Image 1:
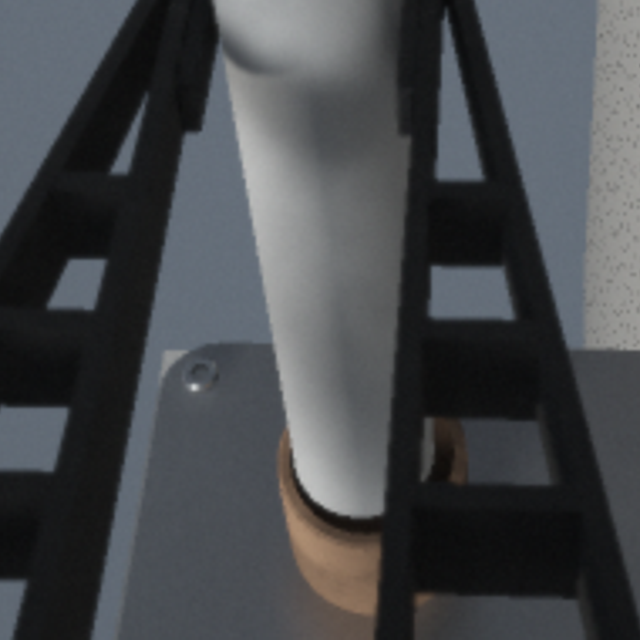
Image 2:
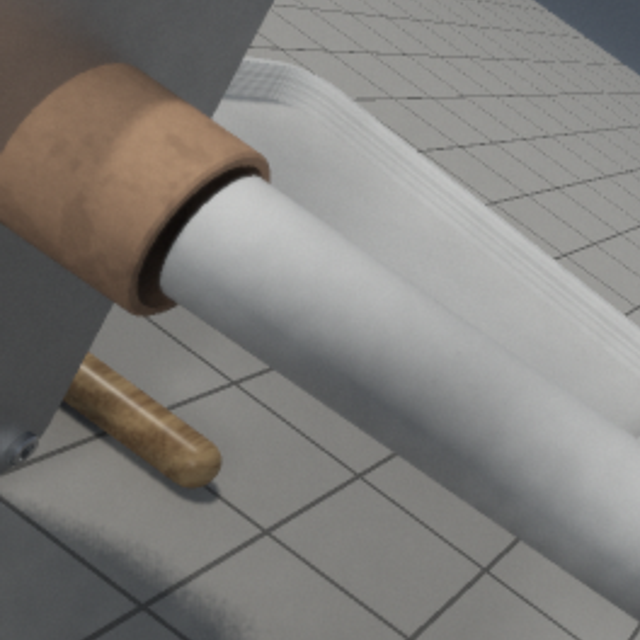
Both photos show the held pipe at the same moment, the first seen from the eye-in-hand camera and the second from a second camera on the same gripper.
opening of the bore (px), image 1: (372, 454)
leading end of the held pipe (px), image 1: (364, 449)
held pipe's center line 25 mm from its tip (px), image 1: (349, 323)
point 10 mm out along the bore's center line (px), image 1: (366, 408)
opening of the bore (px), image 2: (203, 236)
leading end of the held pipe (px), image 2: (215, 236)
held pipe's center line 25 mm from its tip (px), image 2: (410, 372)
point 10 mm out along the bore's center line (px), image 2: (280, 290)
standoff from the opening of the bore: 1.2 mm
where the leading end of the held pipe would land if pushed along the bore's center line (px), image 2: (206, 230)
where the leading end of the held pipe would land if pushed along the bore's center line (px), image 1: (364, 454)

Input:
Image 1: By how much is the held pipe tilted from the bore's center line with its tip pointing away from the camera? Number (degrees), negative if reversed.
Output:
0

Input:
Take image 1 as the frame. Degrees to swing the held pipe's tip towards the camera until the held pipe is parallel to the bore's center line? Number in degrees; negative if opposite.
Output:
0
